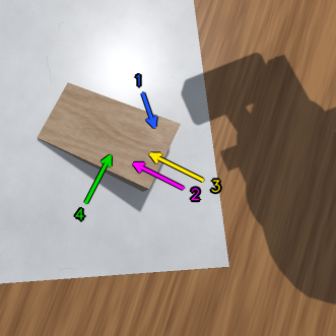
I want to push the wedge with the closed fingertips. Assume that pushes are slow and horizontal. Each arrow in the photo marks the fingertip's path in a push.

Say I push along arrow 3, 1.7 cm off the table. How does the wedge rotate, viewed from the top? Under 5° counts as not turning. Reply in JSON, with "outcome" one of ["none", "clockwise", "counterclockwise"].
{"outcome": "none"}

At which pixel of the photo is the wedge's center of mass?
[119, 140]

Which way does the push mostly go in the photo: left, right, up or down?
left

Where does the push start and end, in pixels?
From [202, 179] to [151, 154]
